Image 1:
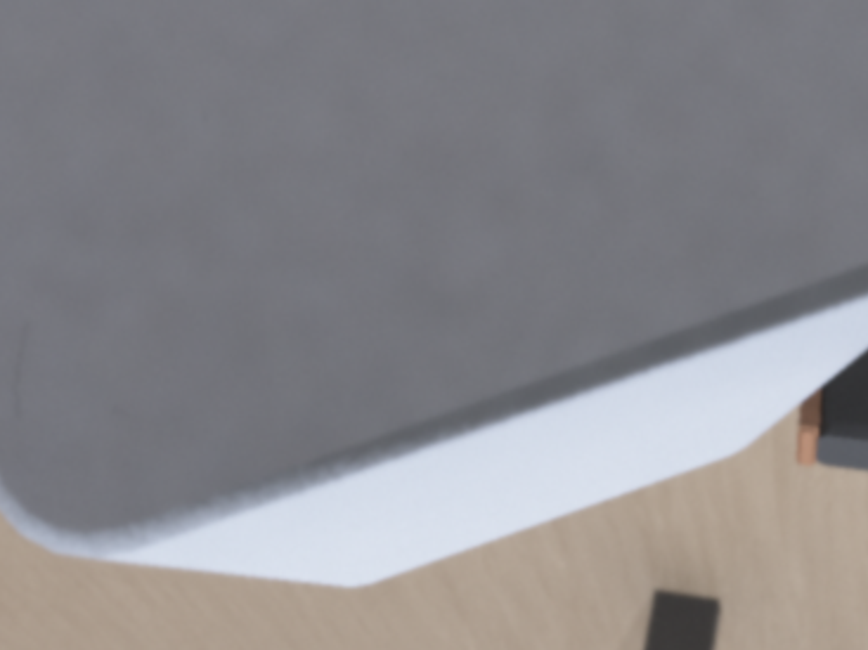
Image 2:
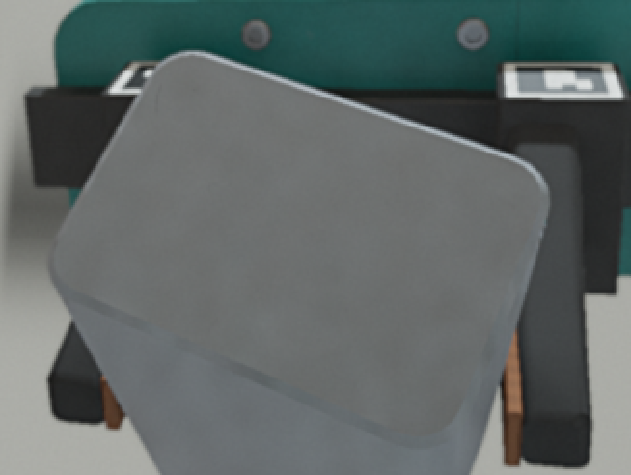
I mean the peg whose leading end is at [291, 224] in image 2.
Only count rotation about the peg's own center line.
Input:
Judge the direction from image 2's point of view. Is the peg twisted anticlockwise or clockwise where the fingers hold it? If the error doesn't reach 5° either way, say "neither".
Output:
Clockwise
